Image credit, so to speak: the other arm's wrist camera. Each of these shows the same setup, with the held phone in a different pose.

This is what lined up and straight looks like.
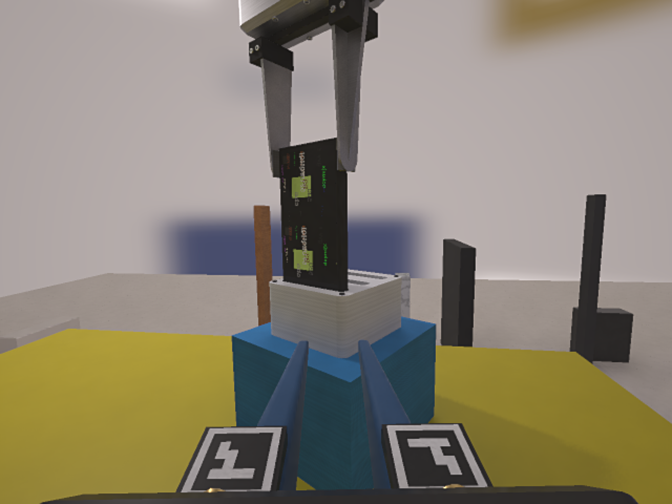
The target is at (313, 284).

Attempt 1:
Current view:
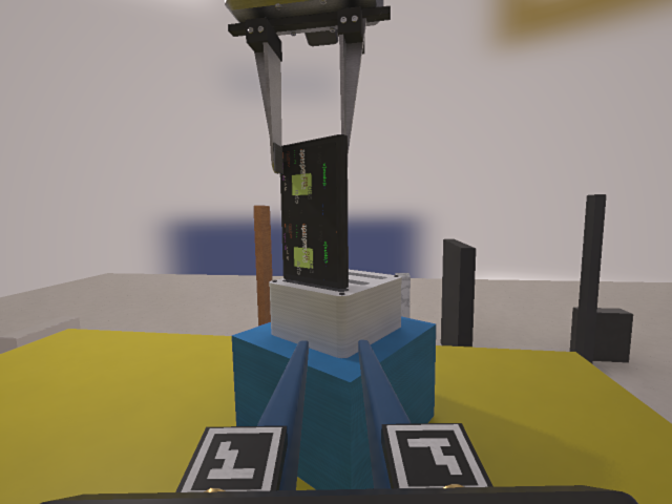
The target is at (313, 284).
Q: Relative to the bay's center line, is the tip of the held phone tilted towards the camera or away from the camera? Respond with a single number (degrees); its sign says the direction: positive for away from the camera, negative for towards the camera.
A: 0

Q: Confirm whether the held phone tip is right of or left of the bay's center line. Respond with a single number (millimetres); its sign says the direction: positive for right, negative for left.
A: 0.3

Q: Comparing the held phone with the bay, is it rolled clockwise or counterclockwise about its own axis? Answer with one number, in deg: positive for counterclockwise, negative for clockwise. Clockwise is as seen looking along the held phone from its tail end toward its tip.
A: 0

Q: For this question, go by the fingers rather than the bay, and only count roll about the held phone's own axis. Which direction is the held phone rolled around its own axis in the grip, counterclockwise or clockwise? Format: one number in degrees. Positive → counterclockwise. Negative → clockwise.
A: -30

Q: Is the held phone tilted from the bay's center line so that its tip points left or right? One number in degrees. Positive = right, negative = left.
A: 0
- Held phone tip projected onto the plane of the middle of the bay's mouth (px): (313, 284)

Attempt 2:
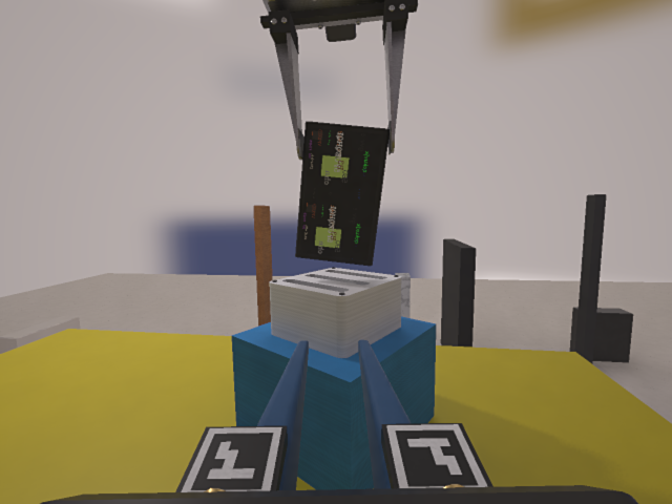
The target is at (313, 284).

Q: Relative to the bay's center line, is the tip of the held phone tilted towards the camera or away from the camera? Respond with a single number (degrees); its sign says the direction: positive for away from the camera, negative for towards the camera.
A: 6

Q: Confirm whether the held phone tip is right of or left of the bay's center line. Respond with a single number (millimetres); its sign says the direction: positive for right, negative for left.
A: 18.3

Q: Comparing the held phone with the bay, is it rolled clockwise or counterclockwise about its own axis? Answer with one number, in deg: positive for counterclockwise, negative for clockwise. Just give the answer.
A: 35

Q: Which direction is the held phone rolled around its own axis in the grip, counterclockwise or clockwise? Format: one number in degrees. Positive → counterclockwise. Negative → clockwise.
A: -1

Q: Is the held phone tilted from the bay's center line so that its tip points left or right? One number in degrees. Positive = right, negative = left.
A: -6
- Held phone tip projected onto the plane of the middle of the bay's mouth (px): (333, 279)

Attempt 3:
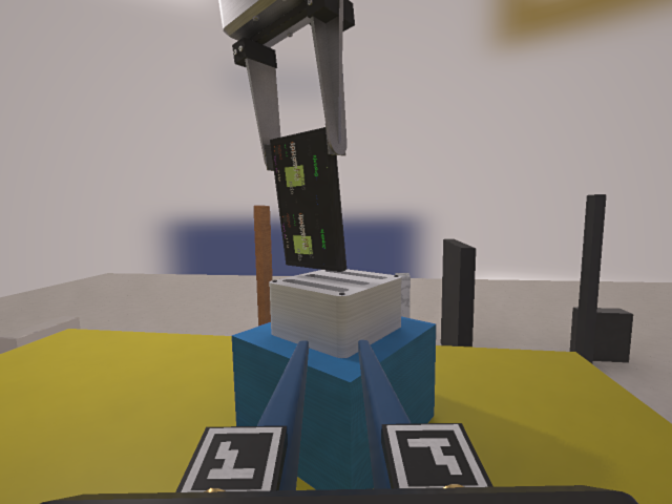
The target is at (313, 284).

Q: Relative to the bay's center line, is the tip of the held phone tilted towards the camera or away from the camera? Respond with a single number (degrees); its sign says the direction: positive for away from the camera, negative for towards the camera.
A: 5

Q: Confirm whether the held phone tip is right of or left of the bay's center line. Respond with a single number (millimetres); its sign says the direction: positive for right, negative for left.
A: 1.3

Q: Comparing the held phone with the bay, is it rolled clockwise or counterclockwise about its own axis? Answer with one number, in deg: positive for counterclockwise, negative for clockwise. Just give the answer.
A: 1

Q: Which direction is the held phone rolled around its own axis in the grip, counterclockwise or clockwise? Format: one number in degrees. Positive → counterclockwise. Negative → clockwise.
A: 0

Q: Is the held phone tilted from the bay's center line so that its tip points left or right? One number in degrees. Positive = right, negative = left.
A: 5
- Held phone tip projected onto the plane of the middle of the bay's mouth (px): (314, 279)

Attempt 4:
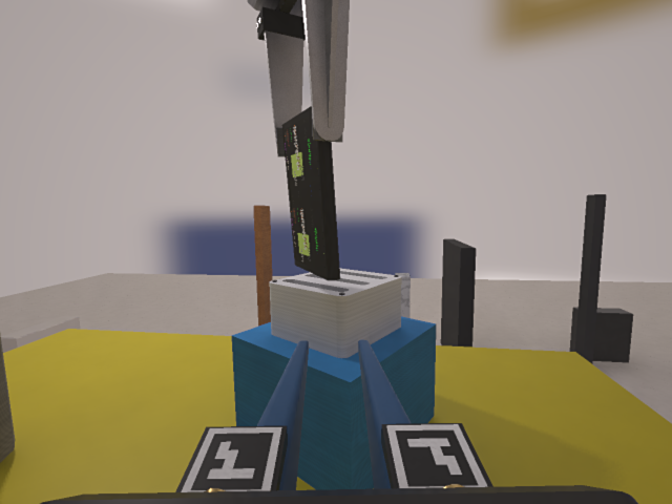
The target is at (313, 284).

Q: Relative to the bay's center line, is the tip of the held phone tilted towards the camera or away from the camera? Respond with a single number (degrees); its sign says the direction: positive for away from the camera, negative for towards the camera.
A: 3

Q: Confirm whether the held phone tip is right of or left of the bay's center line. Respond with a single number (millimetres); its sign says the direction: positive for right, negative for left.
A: 1.8

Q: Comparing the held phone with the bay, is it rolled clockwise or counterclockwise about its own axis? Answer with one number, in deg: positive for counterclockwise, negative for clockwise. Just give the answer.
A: -23

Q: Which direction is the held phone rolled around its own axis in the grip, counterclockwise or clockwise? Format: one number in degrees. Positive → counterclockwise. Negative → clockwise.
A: 0

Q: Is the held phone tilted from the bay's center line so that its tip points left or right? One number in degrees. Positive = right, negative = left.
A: 3
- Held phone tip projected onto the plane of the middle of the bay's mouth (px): (315, 290)

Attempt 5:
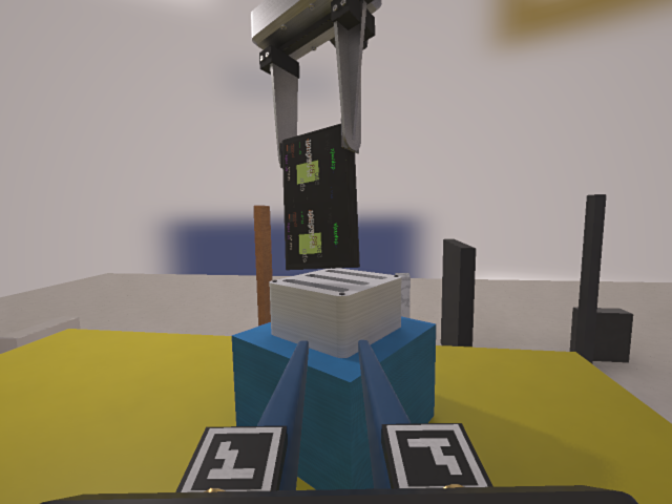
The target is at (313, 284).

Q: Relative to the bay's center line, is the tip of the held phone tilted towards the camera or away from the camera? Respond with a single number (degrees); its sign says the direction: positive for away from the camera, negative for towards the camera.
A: -10

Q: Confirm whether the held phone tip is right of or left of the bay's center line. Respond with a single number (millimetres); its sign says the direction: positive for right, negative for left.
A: 6.6

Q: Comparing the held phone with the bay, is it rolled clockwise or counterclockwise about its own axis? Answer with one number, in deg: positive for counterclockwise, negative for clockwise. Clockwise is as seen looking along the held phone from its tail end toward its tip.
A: 10

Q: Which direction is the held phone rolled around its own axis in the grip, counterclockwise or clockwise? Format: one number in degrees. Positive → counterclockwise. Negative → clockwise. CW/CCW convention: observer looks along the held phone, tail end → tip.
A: 10

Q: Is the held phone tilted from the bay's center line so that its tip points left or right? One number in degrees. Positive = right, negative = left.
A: 1
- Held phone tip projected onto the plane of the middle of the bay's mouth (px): (321, 285)

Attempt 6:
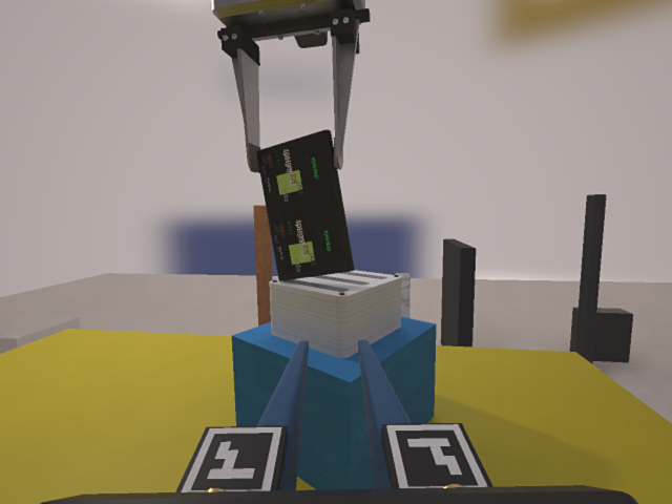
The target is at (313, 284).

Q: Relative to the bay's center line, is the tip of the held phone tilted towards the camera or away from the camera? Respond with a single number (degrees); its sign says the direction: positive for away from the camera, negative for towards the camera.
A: -6

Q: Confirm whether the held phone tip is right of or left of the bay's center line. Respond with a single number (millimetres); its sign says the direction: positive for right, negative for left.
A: 1.9

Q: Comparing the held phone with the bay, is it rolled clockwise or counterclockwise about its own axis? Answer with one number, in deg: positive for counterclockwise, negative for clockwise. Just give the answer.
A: 19

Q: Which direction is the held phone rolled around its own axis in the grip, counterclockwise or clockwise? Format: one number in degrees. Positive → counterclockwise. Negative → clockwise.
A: -8

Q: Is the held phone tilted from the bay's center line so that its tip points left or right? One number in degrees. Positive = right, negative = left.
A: 9
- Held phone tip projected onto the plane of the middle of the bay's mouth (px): (315, 283)

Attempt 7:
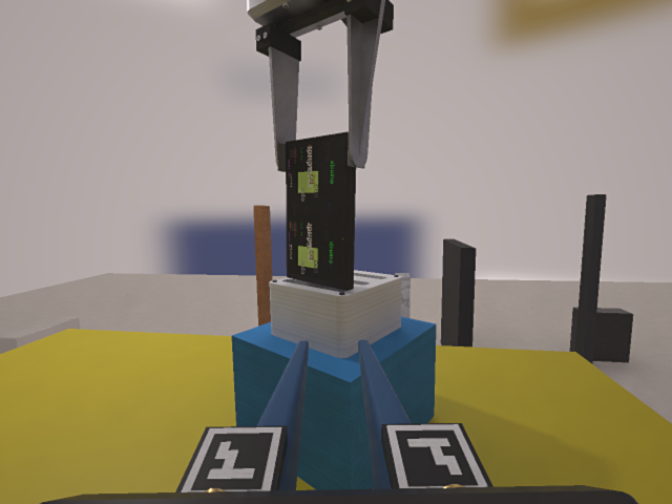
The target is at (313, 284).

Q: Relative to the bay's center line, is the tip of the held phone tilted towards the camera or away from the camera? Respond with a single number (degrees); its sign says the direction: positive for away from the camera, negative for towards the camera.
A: 1

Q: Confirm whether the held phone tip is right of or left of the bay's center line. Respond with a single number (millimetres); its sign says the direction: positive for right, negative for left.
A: 3.6

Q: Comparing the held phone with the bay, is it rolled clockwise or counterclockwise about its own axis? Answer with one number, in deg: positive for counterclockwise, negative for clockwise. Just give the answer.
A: 0

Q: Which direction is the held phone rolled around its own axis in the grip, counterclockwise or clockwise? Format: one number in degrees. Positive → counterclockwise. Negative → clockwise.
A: -2

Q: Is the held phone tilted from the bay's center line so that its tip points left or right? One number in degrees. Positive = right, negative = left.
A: -2
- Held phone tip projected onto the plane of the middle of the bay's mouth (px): (317, 286)
